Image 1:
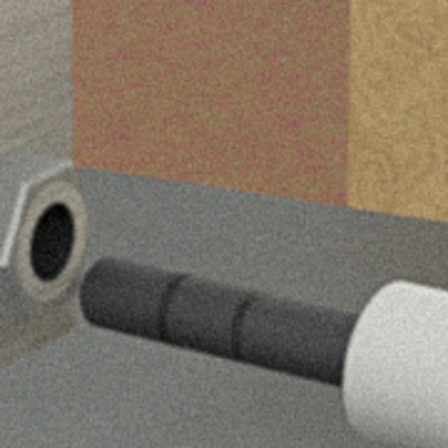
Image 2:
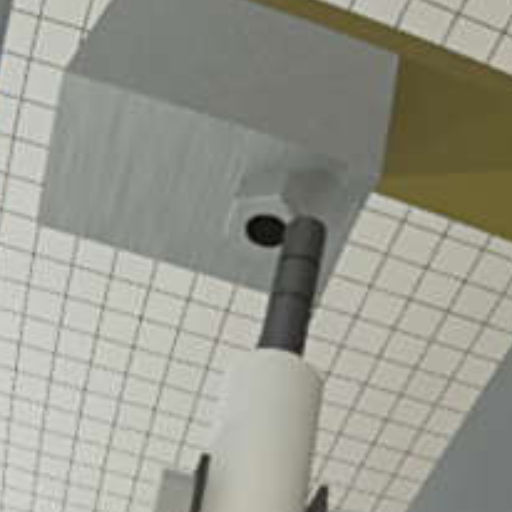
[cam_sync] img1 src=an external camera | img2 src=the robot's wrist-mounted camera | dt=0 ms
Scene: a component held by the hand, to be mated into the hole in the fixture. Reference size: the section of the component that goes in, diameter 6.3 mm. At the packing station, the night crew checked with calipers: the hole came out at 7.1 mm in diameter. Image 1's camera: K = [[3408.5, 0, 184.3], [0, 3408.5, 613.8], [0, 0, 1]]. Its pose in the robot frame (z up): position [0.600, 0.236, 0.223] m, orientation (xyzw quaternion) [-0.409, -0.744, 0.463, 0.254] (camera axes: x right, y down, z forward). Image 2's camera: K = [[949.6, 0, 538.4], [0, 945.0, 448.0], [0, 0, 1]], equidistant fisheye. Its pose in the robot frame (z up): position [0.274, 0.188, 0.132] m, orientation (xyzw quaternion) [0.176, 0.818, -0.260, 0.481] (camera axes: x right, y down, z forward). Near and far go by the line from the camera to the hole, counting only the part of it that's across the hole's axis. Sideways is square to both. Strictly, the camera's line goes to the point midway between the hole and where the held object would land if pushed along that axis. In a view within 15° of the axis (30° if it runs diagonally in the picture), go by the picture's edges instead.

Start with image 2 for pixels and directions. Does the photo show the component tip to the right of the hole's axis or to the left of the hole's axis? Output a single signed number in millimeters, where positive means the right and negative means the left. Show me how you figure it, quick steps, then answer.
Tip at (307, 227), hole at (266, 230)
Gap along the axis ≈ 1.3 mm
Pushed straight in, it lands at (308, 221)
Its miss has a component of 38.9 px to the right
Scale that way ≈ 6.48 px/mm
Offset = 38.9 / 6.48 = 6.0 mm
Final answer: 6.0
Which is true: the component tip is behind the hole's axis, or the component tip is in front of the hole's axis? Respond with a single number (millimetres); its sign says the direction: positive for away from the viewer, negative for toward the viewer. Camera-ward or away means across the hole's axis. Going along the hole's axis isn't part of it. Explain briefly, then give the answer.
Image 2: tip at (307, 227), hole at (266, 230)
Image 1: tip at (93, 289), hole at (52, 242)
Let g be the gap along the axis, d the offset away from image 2's camera, and s the offset to the right in image 2
s ≈ 6.0 mm
In image 2 it looks -1.9 mm out along the axis: 0.67 g + 0.75 d - 0.02 s = -1.9
In image 1 it looks 4.4 mm out along the axis: 0.84 g - 0.46 d + 0.28 s = 4.4
Solving: g = 1.3 mm, d = -3.5 mm
Final answer: -3.5
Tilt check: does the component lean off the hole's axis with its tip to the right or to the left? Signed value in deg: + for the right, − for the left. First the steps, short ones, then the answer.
Tip at (307, 227)
30 mm back along its center line: (274, 381)
If it were straight, that would be at (278, 377)
The difference has a component of 2.8 px to the left
At about 7.62 px/mm, that's 2.8 / 7.62 = 0.4 mm
Its back end leans asin(0.4 / 30) = 1° that way, so its tip points to the right
Final answer: 1
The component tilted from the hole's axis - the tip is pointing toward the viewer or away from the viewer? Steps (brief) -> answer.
Tip at (307, 227)
30 mm back along its center line: (274, 381)
If it were straight, that would be at (278, 377)
The difference has a component of 5.5 px away from the viewer
At about 4.92 px/mm, that's 5.5 / 4.92 = 1.1 mm
Its back end leans asin(1.1 / 30) = 2° that way, so its tip points toward the viewer
Final answer: Toward
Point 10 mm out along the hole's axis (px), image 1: (149, 263)
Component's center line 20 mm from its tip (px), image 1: (285, 335)
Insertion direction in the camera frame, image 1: [-0.84, -0.24, 0.48]
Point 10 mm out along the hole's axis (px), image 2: (255, 274)
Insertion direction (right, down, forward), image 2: [-0.04, -0.80, 0.60]
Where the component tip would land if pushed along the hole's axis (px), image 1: (81, 286)
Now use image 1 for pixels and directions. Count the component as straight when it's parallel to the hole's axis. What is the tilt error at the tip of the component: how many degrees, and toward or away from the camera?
2° away from the camera
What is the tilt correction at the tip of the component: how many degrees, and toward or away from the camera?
2° toward the camera
